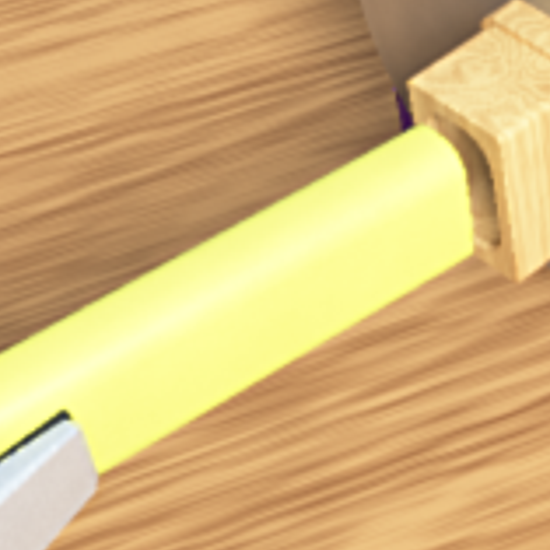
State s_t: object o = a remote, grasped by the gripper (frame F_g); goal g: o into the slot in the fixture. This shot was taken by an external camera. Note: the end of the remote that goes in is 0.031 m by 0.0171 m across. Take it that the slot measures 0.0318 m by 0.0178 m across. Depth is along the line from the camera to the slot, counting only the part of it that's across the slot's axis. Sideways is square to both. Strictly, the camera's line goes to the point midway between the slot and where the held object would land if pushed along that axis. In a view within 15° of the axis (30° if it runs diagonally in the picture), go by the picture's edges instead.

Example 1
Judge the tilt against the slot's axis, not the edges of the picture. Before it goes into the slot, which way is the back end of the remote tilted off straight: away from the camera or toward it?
The back end is tilted 3° away from the camera.

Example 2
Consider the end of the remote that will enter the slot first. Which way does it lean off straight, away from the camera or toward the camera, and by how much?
Toward the camera, 3°

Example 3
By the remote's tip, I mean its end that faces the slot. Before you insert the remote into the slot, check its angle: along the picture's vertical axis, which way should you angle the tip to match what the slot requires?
Up

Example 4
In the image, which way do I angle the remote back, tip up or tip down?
Tip up

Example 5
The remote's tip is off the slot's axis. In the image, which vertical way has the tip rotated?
Down

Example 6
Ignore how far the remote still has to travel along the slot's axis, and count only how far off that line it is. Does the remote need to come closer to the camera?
No.
